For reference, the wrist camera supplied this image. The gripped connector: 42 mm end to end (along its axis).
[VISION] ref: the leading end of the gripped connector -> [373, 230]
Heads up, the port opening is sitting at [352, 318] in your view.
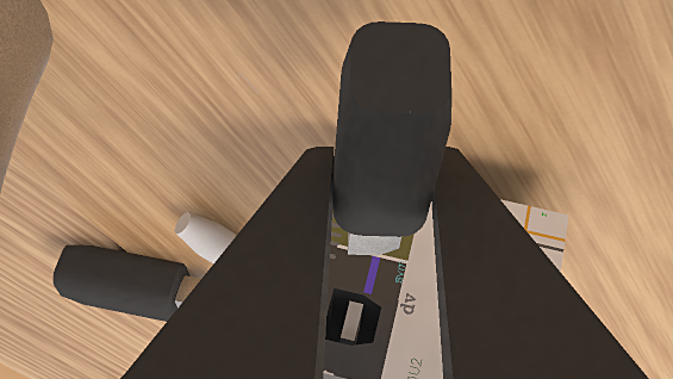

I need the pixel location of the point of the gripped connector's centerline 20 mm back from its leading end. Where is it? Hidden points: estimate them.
[384, 163]
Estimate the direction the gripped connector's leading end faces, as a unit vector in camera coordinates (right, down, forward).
[-0.04, 0.47, 0.88]
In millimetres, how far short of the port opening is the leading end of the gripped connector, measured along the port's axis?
20.0 mm
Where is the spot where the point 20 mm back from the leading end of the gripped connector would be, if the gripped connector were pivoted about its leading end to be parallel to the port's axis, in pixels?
[384, 157]
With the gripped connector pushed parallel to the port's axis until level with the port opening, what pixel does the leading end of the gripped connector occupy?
[364, 288]
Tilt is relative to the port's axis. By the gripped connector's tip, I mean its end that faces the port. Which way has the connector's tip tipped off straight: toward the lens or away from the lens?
Away from the lens, by 2°.
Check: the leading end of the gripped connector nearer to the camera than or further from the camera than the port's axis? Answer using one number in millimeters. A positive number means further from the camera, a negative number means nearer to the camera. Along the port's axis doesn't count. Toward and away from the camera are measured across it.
5.5
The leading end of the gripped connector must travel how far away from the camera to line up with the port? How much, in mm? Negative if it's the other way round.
-5.5
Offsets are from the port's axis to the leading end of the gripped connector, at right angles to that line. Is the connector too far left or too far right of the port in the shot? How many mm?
Right, 1.1 mm
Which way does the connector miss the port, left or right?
right
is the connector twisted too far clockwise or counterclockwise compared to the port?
counterclockwise
